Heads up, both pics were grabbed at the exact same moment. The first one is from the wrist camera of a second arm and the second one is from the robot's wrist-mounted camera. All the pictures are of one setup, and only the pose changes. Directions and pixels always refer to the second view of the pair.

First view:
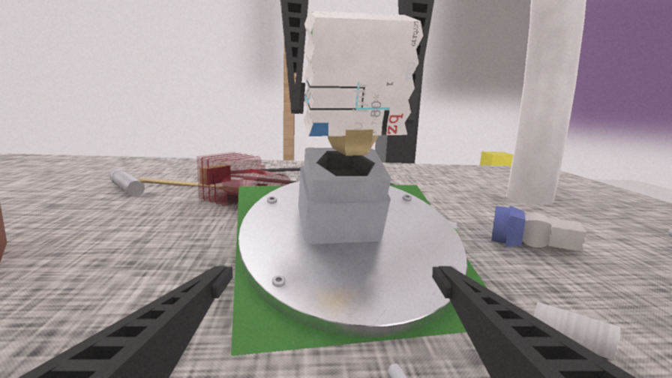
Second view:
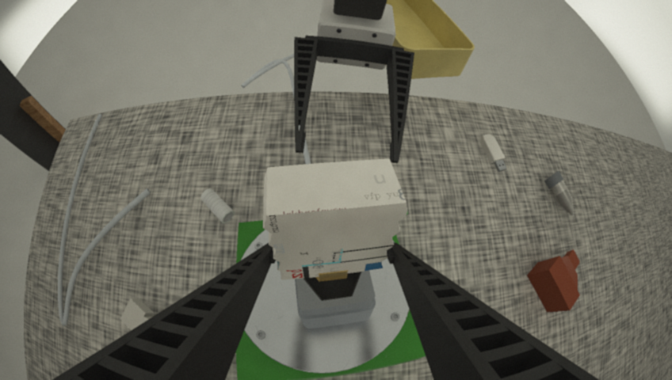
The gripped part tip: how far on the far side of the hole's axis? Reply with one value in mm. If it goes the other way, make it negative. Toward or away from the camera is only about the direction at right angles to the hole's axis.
2
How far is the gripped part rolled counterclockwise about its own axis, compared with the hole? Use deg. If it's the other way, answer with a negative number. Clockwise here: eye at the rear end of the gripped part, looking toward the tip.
0
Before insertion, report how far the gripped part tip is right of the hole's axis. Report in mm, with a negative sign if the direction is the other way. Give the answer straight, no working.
-2
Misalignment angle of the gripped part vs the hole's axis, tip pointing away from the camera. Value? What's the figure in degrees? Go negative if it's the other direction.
1
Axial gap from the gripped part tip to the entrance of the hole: 11 mm

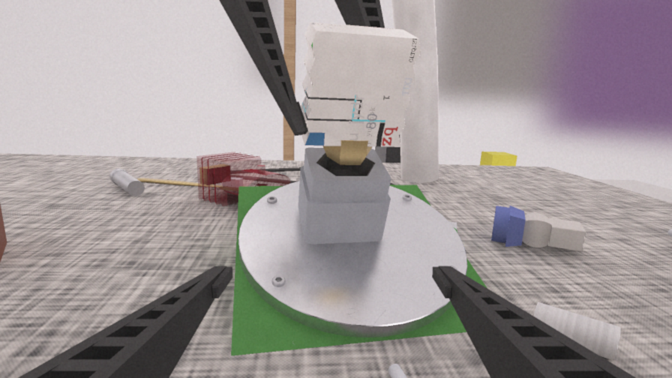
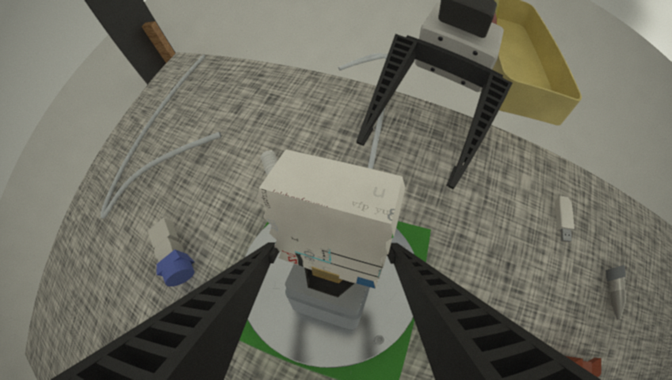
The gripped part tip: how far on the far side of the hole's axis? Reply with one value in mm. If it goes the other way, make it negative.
1
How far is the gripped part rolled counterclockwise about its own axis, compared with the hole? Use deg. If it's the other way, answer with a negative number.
0
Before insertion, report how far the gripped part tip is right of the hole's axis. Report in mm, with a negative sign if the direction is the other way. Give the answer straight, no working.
1
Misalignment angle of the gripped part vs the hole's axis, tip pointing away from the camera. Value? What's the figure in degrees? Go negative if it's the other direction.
0
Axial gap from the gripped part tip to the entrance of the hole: 5 mm
